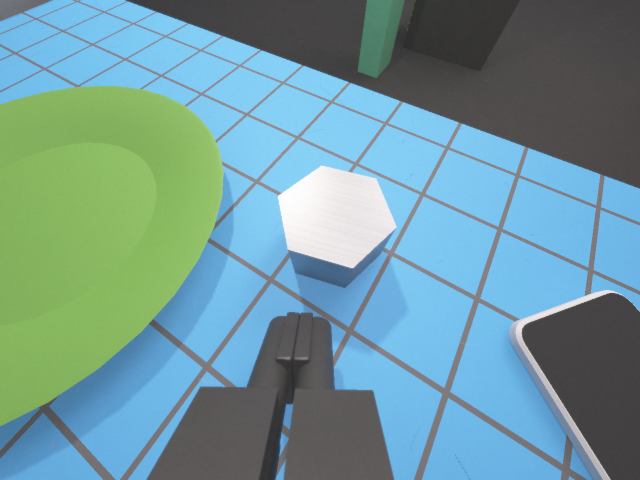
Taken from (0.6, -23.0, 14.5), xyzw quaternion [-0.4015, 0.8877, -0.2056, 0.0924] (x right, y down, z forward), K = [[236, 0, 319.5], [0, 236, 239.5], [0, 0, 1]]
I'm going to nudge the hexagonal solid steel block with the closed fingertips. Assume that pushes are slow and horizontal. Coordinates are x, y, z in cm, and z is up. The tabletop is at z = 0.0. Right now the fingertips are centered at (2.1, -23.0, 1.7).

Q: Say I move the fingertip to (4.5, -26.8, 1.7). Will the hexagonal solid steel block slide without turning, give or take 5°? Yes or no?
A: Yes
